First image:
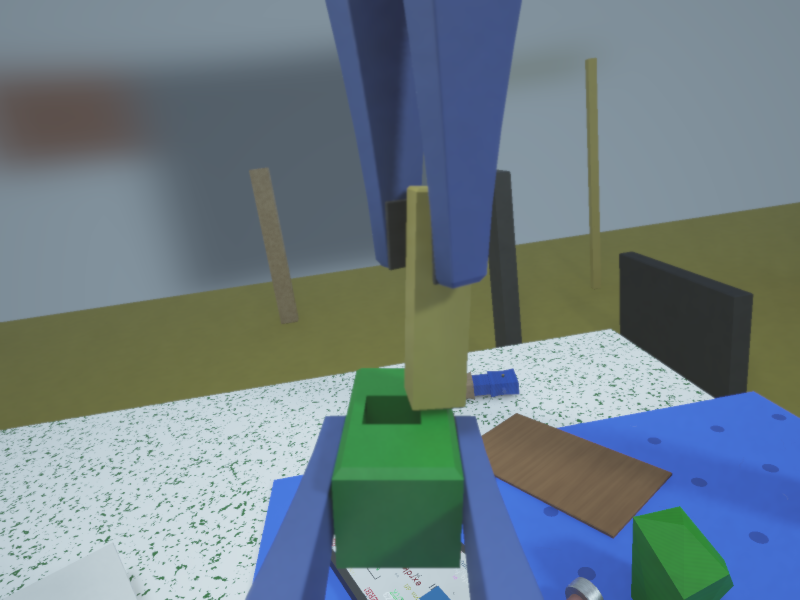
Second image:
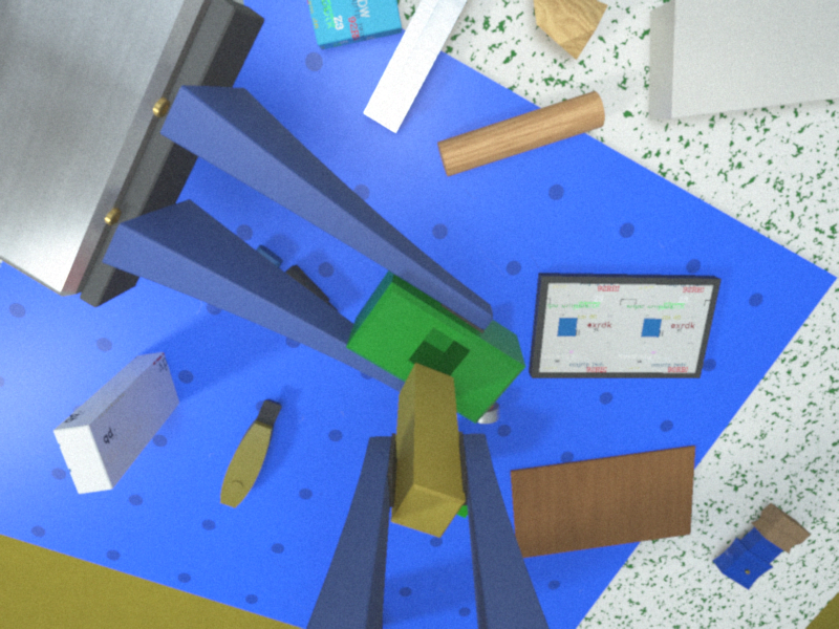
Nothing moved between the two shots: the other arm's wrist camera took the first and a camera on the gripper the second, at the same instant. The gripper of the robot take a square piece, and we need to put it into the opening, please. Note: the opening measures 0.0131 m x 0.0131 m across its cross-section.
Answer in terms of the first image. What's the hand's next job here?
Swing the square piece's tail end 2.7° closer to the camera, pivoting on its tip. Turn it 9.2° clockwise, as seen from its tail end. Shift the square piece 9.6 mm left and 2.0 mm closer to the camera. Then guide it straight in.

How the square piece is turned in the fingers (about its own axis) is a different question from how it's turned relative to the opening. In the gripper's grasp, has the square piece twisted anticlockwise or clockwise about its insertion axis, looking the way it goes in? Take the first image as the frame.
Clockwise

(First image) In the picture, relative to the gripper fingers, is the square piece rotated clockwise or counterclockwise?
It's rotated clockwise.

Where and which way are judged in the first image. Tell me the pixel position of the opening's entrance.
(392, 409)

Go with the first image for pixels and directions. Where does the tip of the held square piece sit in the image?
(433, 398)

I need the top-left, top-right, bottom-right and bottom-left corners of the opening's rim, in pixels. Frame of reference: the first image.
(366, 395), (420, 395), (421, 424), (361, 424)

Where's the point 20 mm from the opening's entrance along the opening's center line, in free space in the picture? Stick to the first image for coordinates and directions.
(391, 328)

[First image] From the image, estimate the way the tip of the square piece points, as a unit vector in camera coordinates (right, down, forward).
[-0.01, 0.97, 0.26]

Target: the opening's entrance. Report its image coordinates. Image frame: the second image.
(439, 355)

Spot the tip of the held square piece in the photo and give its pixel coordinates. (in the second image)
(425, 384)

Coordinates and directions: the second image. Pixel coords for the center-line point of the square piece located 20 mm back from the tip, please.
(426, 428)

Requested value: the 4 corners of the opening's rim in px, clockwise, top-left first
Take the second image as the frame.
(433, 327), (470, 350), (444, 382), (407, 360)

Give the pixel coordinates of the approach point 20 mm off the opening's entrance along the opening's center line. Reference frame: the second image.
(439, 393)

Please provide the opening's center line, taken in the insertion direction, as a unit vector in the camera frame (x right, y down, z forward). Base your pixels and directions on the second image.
[0.02, -0.41, 0.91]

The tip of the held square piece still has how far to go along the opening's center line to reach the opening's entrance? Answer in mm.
1.7 mm

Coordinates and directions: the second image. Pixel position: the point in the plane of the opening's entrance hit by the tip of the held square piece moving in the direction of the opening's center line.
(425, 381)

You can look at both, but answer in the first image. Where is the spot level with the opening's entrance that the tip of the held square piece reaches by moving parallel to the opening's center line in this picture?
(433, 405)

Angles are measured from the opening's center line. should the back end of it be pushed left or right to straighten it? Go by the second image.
left

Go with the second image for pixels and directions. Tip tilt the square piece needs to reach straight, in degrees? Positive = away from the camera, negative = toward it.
+2.2°

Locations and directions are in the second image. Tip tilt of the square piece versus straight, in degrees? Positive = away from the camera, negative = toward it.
-2.2°
